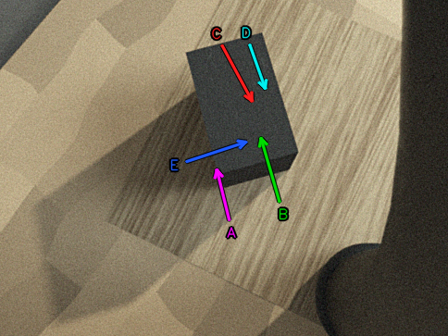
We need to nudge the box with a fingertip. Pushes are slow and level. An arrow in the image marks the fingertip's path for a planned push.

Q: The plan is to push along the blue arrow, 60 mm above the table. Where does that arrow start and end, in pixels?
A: From (186, 161) to (245, 142)

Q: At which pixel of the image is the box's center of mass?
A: (241, 116)

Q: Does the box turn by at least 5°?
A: Yes
